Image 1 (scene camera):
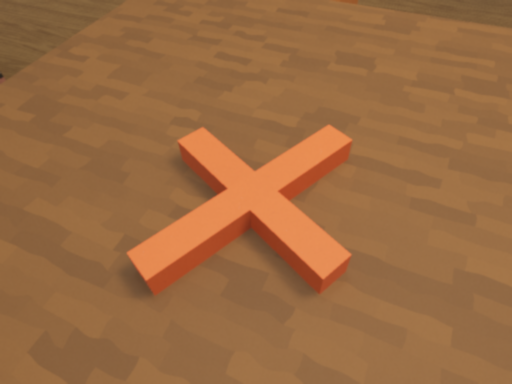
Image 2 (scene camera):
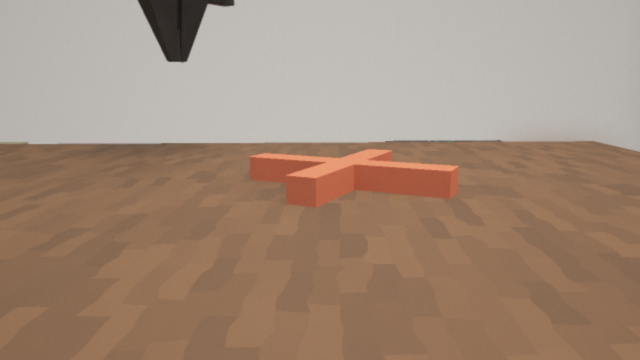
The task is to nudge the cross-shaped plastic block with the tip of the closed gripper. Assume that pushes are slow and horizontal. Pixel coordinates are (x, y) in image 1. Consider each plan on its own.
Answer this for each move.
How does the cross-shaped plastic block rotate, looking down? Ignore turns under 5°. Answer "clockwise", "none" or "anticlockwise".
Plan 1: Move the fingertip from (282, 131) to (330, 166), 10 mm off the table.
clockwise
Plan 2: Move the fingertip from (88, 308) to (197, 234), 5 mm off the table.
none
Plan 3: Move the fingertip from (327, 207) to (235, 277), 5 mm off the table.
clockwise
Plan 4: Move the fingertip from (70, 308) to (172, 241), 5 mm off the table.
none
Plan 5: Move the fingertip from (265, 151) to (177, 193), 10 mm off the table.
anticlockwise
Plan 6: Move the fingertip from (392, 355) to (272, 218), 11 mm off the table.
none
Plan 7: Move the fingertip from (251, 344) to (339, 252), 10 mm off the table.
anticlockwise
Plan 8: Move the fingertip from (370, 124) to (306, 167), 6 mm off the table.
none
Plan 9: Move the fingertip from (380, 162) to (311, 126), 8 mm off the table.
anticlockwise
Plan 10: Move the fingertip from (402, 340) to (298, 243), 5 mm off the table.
none
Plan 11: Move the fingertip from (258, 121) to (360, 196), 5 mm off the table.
clockwise
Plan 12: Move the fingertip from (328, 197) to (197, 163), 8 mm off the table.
anticlockwise
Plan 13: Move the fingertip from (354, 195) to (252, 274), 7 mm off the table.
clockwise
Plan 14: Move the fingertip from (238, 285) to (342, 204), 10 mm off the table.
anticlockwise
